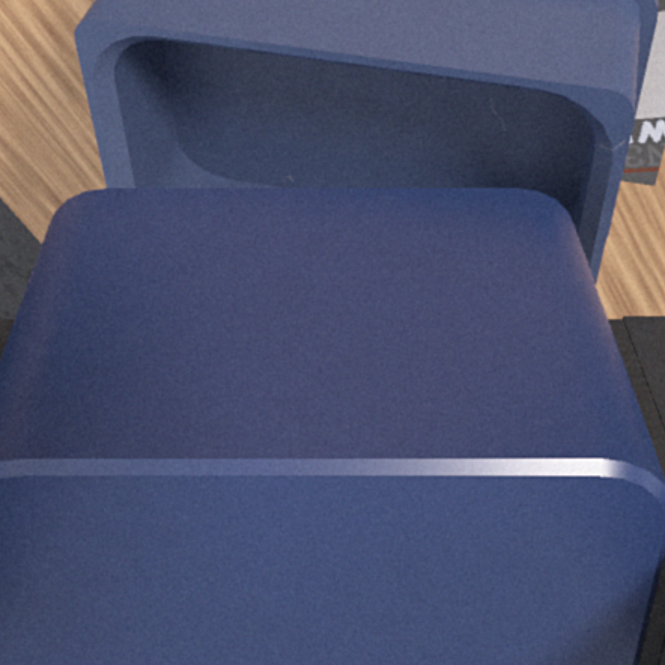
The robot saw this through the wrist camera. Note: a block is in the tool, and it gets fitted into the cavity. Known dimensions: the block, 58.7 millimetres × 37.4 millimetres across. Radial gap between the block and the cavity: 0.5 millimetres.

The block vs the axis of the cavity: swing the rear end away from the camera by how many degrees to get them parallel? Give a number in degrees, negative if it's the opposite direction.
15
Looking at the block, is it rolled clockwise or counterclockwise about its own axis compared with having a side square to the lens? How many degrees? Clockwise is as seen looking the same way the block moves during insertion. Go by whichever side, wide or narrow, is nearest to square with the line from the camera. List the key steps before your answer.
Across its leading end, its midline runs from x=69, y=317 to x=553, y=317
Square to the camera, that would run from x=69, y=317 to x=553, y=317
So it's rolled about 0°
Final answer: 0°
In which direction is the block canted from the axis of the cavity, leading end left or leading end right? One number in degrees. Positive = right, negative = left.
-11
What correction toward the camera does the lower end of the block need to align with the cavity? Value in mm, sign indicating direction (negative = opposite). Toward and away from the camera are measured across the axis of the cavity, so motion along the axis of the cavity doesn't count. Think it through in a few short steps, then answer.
Leading end at x=311, y=317, cavity at x=341, y=192
Gap along the axis ≈ 17.6 mm
Pushed straight in, it lands at x=345, y=212
Its miss has a component of 16.9 px away from the camera
Scale that way ≈ 5.32 px/mm
Offset = 16.9 / 5.32 = 3.2 mm
Final answer: 3.2
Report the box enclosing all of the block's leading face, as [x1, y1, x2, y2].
[50, 190, 572, 427]
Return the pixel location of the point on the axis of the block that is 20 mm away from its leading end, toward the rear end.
x=311, y=444
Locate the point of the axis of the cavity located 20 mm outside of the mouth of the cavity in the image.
x=300, y=313
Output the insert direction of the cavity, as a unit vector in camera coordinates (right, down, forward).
[0.25, -0.66, 0.71]
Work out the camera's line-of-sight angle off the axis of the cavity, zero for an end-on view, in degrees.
47°
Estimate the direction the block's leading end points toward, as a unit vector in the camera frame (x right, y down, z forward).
[0.00, -0.51, 0.86]
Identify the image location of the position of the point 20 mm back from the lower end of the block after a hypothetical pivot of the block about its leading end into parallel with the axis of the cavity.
x=263, y=465
